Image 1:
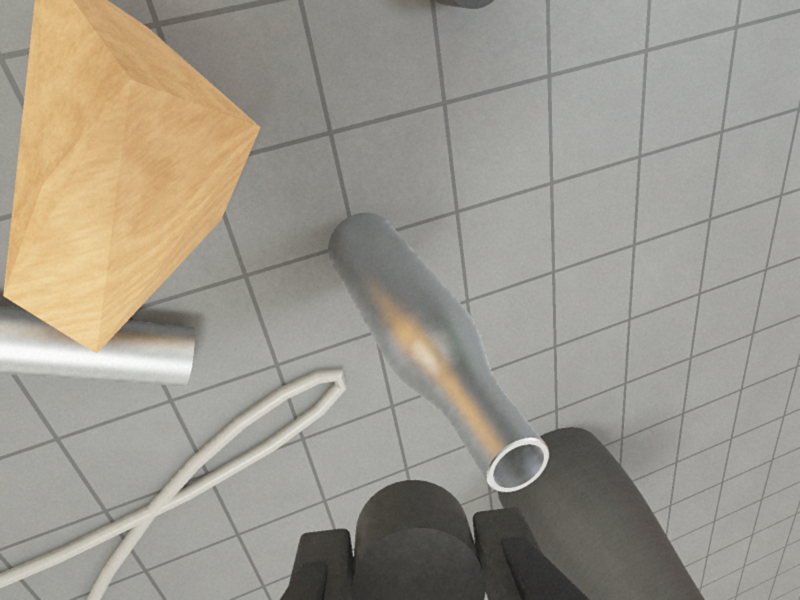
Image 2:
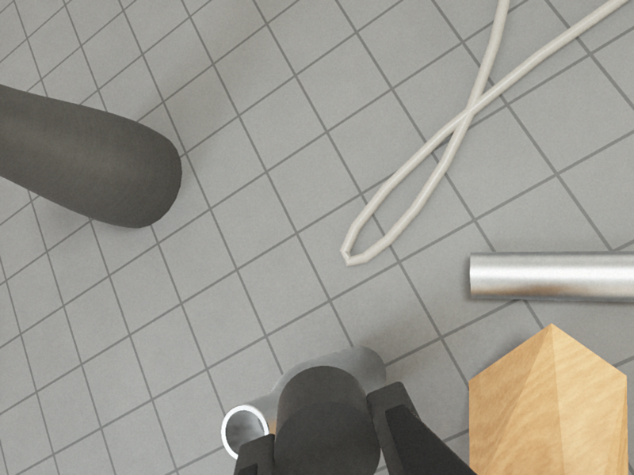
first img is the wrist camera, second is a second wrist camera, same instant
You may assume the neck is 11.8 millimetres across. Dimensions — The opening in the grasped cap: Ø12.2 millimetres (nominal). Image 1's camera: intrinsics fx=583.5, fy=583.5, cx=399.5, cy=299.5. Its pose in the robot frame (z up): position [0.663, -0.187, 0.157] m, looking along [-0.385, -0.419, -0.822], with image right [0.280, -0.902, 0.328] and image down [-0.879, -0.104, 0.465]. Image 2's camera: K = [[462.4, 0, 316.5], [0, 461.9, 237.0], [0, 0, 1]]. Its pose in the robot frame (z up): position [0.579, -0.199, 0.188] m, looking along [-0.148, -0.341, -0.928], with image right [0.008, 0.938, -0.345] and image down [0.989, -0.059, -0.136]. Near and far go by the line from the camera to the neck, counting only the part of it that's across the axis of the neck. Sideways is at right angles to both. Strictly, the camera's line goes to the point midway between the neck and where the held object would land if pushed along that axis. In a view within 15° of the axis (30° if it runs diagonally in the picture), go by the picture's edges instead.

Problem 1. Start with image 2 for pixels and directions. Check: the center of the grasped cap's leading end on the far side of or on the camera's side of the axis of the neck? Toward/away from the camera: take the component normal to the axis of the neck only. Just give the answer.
Camera's side
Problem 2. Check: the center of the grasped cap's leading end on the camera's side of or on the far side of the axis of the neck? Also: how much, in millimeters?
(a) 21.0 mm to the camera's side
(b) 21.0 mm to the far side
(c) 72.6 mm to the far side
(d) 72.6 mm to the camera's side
a
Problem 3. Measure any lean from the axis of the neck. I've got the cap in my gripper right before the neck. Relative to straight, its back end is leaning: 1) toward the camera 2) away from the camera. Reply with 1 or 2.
1
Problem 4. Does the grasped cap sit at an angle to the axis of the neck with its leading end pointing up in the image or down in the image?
Up
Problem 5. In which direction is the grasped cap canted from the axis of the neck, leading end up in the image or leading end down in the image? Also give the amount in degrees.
Up, 24.9°
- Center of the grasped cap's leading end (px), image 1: (412, 532)
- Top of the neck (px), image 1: (518, 466)
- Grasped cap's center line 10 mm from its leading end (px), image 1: (416, 571)
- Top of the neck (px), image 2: (244, 433)
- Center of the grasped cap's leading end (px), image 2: (323, 408)
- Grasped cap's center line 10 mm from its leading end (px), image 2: (326, 437)
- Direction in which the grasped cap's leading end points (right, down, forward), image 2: [-0.04, -0.13, 0.99]
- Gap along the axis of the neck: 5.6 mm
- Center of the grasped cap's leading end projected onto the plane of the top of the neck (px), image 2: (332, 402)
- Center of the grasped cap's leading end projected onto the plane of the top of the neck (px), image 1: (400, 504)
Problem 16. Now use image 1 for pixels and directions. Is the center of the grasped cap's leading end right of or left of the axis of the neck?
Left
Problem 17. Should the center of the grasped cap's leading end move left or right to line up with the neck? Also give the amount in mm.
Right, 20.0 mm
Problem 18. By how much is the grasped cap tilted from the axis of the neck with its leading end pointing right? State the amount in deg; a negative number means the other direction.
5.6
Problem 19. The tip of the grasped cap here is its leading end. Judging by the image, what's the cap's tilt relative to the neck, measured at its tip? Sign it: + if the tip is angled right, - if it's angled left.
5.6°
